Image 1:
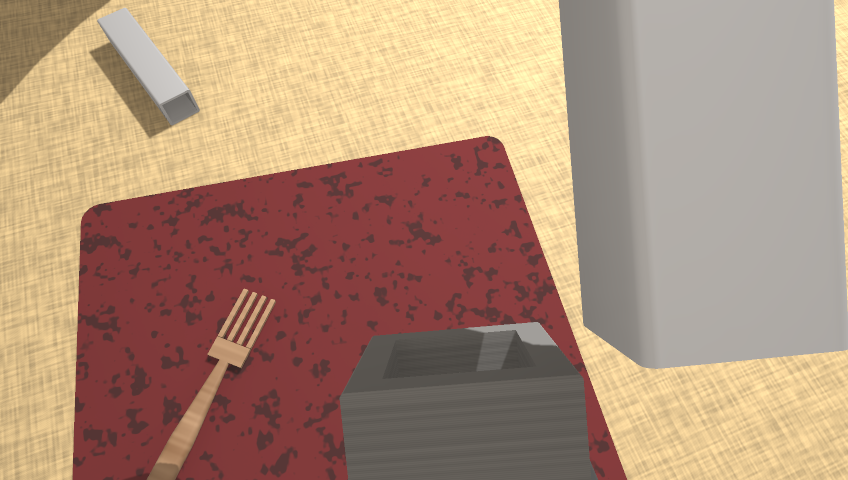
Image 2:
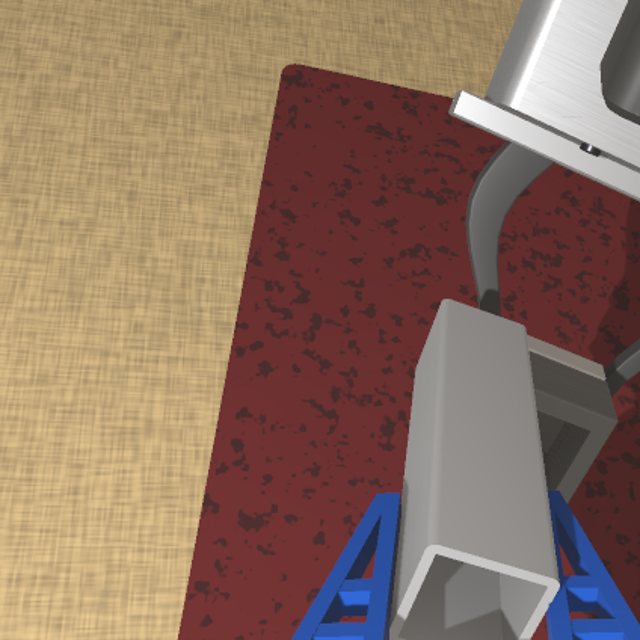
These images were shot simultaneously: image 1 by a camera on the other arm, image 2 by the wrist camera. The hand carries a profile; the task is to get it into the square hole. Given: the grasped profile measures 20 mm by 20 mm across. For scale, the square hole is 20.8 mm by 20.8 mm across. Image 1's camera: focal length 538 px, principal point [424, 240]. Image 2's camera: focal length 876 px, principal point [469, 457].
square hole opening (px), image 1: [456, 351]
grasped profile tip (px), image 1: [696, 334]
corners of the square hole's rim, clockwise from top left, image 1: [395, 340], [515, 329], [536, 366], [382, 379]
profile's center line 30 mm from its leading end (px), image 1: [679, 62]
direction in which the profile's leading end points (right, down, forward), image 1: [0.09, 0.99, 0.06]
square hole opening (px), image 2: [534, 449]
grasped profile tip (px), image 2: [470, 350]
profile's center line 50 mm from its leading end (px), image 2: [470, 474]
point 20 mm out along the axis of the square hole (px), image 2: [540, 496]
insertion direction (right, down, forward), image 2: [0.00, -0.54, 0.84]
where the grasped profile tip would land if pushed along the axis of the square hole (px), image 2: [470, 339]
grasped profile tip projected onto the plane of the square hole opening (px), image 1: [699, 383]
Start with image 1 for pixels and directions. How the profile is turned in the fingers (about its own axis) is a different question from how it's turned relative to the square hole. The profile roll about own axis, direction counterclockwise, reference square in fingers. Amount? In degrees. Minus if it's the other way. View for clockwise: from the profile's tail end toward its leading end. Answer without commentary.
-22
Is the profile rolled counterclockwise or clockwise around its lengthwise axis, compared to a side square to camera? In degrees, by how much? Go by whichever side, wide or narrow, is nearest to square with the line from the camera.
counterclockwise, 27°
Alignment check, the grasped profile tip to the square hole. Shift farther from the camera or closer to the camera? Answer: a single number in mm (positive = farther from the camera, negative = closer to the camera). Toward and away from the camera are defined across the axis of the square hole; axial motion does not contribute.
16
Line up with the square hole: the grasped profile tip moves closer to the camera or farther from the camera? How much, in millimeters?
farther, 16 mm
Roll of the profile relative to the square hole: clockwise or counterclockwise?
counterclockwise
